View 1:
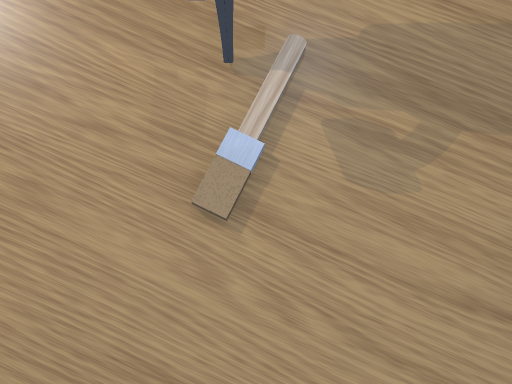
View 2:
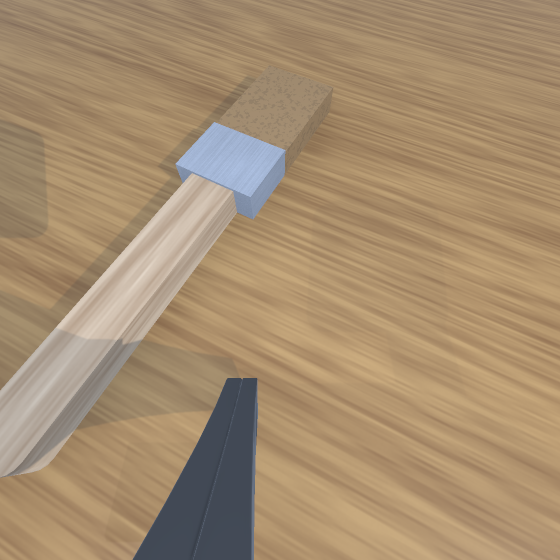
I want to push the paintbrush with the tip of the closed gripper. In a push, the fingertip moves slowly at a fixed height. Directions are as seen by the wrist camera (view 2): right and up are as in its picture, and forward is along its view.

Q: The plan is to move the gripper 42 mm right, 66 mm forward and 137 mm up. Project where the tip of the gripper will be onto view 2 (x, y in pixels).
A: (344, 70)

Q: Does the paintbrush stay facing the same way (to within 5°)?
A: Yes.
